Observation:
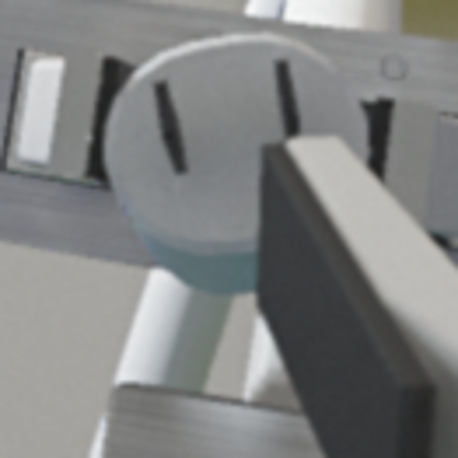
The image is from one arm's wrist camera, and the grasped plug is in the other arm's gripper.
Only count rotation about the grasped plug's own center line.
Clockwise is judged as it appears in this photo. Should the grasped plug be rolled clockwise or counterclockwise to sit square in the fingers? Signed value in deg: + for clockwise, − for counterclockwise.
19
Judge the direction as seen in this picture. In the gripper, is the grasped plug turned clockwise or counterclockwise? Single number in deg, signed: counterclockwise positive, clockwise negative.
19
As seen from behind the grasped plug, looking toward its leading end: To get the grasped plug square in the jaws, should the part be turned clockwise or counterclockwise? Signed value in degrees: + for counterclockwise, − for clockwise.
19
